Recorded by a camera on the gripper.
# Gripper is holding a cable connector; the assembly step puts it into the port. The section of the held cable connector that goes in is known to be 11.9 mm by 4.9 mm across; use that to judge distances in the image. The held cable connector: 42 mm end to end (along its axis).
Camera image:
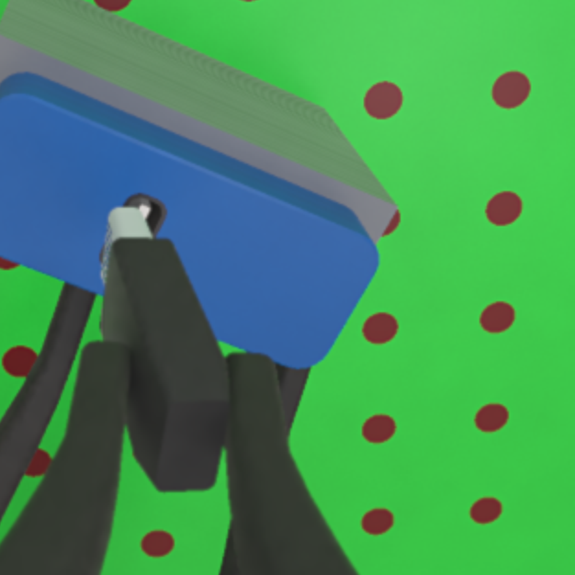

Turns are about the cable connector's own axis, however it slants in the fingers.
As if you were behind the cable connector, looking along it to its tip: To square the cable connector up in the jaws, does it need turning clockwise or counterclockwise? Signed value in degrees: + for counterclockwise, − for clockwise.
4

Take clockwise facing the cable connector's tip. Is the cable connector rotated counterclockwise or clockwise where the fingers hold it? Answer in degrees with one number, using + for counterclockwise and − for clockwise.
4

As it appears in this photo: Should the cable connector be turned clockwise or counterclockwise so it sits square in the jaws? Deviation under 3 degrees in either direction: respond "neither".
counterclockwise
